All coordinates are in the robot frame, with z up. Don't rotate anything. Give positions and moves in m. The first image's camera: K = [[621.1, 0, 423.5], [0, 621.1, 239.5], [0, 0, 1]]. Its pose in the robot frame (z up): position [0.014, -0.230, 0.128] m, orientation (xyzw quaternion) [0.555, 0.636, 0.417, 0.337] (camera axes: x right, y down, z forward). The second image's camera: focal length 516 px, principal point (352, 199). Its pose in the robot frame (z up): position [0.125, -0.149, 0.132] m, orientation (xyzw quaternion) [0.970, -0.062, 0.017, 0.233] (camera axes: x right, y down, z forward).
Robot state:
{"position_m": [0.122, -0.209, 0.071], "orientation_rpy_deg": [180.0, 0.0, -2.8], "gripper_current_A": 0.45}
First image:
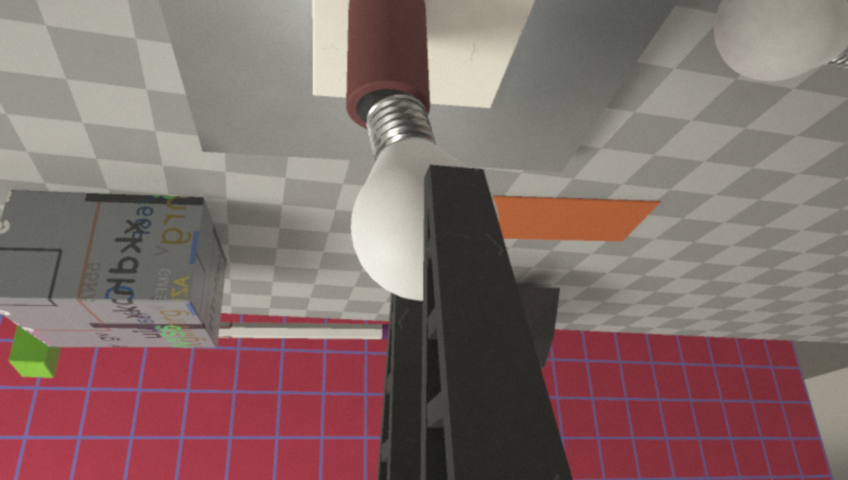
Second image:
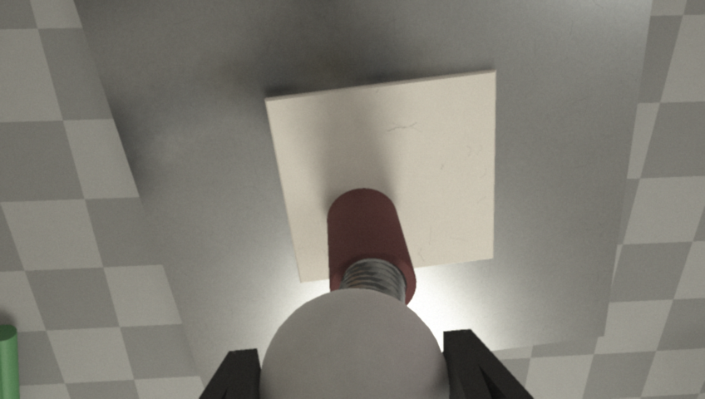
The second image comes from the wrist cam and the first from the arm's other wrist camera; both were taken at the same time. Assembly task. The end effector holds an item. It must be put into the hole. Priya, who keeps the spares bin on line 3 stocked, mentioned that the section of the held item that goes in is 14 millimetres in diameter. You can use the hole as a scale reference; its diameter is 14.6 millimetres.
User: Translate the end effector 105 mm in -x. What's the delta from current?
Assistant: [-0.105, 0.000, 0.000]

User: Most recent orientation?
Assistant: [180.0, 0.0, -2.8]

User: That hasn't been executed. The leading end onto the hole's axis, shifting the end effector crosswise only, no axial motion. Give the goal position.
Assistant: [0.122, -0.211, 0.071]
